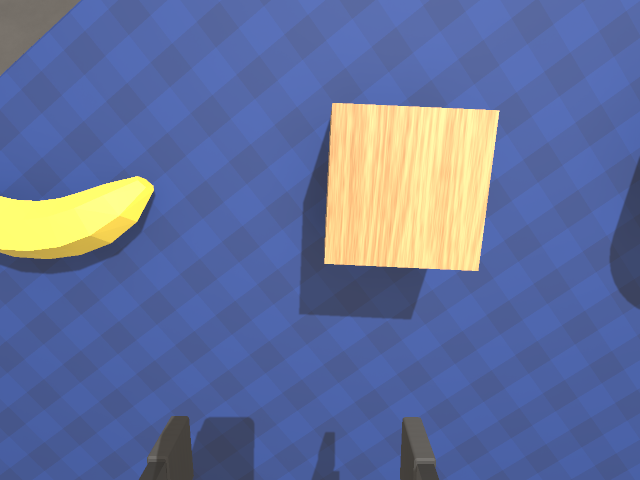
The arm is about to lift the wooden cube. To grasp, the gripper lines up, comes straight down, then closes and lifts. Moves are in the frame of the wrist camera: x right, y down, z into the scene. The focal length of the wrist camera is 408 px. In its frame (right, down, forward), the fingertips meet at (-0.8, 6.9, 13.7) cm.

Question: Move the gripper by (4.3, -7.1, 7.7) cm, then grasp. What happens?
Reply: It's held firmly, and lifts cleanly.

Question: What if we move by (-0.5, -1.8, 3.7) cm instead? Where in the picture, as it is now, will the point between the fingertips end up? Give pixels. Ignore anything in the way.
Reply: (288, 361)

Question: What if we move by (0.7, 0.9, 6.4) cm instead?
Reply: (316, 399)

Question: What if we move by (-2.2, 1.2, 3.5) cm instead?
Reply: (248, 433)
